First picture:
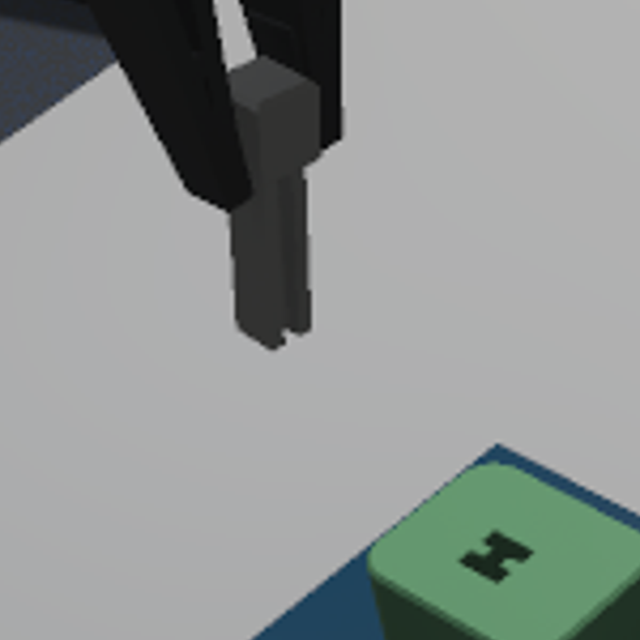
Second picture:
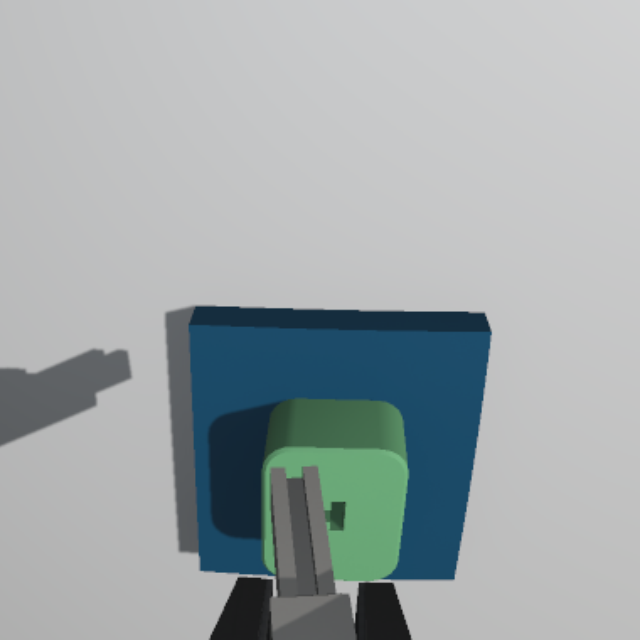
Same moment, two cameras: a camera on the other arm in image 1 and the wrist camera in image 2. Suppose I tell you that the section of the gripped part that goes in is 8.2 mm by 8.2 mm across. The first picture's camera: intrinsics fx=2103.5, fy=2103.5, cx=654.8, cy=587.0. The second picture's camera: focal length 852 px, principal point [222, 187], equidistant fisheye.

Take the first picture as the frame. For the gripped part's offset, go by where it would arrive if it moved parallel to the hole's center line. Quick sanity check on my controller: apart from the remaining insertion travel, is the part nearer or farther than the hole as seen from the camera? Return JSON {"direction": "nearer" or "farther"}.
{"direction": "farther"}

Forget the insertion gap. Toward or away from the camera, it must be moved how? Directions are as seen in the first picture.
Toward the camera

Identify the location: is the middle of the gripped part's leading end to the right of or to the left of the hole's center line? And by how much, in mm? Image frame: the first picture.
26.1 mm left

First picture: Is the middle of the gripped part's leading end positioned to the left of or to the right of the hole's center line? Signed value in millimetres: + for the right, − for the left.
-26.1

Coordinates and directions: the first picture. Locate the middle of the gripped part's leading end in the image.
[274, 329]

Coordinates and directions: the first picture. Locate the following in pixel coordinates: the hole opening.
[495, 556]

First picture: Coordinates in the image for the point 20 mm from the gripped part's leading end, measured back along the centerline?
[268, 219]

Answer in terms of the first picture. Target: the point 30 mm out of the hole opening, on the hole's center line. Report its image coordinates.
[469, 412]

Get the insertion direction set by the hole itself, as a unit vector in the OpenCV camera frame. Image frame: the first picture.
[0.08, 0.71, 0.70]

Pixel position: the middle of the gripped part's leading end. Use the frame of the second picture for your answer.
[293, 484]

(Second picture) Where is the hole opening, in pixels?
[325, 516]

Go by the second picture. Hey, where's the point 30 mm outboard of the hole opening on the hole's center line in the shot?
[320, 608]

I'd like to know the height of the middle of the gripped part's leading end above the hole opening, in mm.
34.1

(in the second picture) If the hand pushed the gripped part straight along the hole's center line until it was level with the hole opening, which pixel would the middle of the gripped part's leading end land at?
[302, 386]

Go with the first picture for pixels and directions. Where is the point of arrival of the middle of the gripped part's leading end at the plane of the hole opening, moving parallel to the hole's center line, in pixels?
[316, 492]

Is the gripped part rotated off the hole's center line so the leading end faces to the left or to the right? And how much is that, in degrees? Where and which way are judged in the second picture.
8° left

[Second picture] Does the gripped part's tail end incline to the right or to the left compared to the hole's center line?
Right
